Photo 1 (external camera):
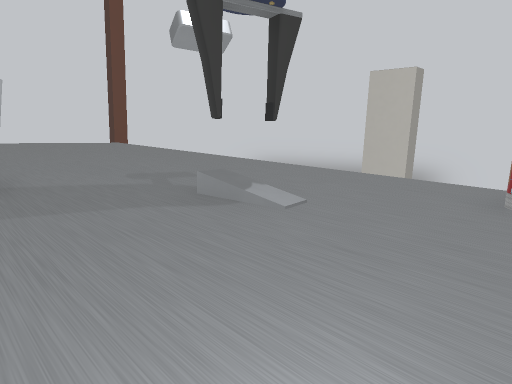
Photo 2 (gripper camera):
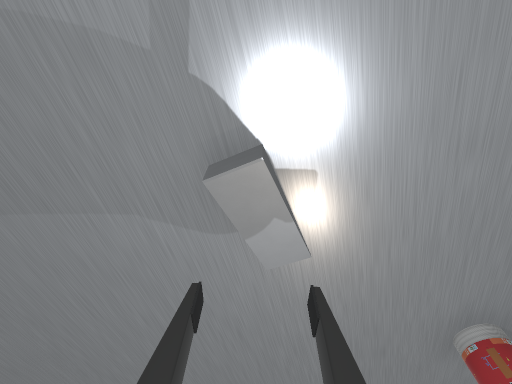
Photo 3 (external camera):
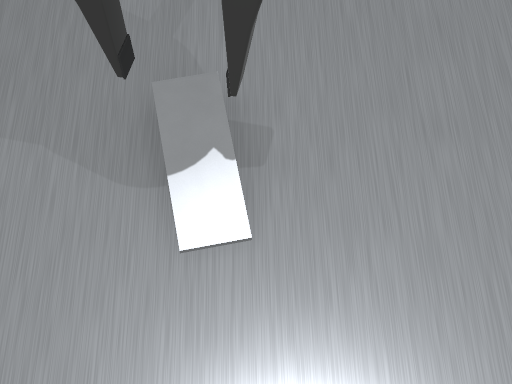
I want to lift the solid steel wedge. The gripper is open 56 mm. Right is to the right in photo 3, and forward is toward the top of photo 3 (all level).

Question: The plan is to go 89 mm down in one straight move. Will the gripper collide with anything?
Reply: Yes.
